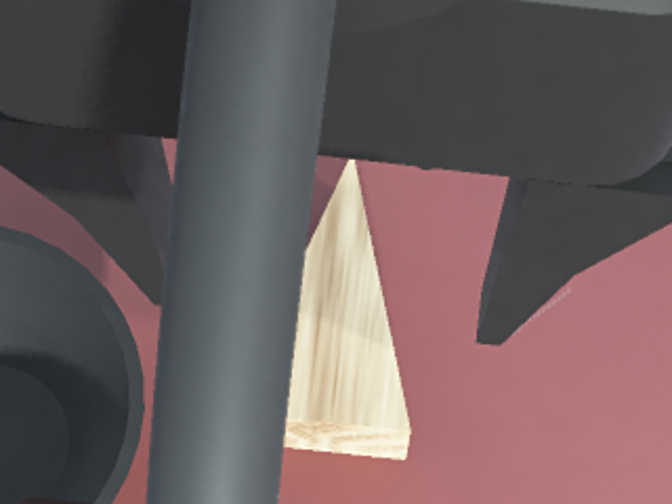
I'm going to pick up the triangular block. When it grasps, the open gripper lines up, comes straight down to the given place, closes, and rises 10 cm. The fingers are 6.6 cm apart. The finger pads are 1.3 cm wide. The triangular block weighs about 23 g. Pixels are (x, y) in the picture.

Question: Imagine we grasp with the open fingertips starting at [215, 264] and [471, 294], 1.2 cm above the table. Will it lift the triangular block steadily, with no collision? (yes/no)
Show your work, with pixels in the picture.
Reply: Way in: clear.
The fingers overlap it by 1.4 cm from their tips.
Width at the pads: 2.0 cm
Once gripped, the pads press on it about 15° from head-on.
Weight: about 23 g
Center of mass: [331, 347], 1.8 cm horizontally from the middle of where it's gripped
The pads can hold that.
Answer: yes
